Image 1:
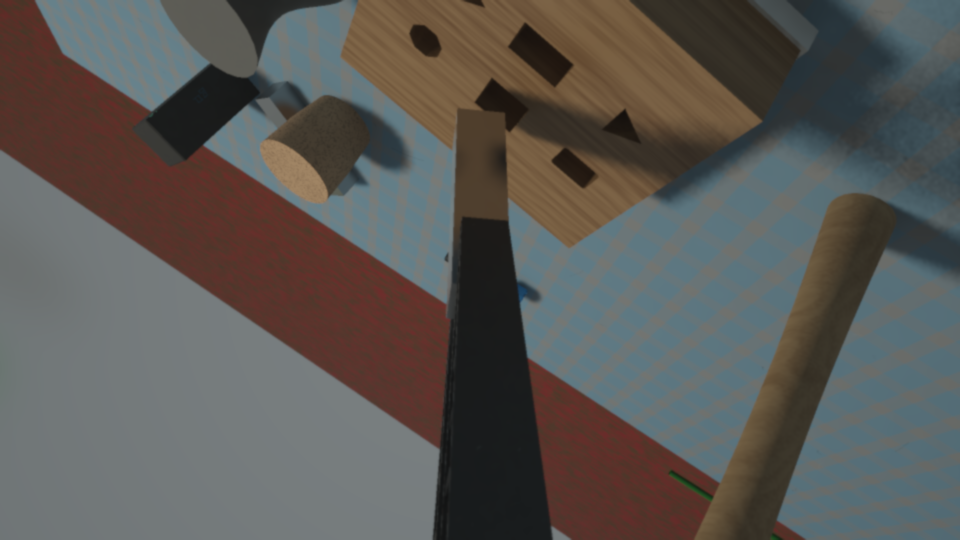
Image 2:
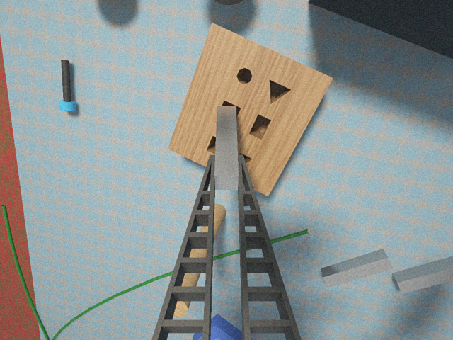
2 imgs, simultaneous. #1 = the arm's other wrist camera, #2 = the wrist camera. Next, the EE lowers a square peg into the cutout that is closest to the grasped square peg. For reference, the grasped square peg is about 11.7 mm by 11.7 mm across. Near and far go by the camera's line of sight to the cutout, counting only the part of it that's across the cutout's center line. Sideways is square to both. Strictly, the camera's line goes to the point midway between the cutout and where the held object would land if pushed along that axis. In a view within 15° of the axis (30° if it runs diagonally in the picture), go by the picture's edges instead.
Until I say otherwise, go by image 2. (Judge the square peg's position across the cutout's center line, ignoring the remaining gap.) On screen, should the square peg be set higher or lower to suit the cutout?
lower
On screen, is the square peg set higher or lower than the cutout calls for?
higher
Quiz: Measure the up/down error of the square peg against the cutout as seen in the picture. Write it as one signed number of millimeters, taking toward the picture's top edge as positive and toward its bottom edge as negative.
+0.7 mm
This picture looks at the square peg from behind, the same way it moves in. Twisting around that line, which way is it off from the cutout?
Counterclockwise.
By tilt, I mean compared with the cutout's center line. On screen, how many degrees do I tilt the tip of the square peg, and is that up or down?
31°, down
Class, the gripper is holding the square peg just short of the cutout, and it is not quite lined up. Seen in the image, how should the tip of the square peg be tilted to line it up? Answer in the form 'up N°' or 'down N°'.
down 31°
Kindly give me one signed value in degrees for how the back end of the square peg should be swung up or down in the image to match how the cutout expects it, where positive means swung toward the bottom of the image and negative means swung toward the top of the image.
-31°
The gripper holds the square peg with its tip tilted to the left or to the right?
The tip is tilted to the left.
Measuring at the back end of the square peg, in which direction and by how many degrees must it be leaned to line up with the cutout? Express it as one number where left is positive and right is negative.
+9°
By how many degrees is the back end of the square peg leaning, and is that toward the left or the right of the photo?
9°, toward the right.
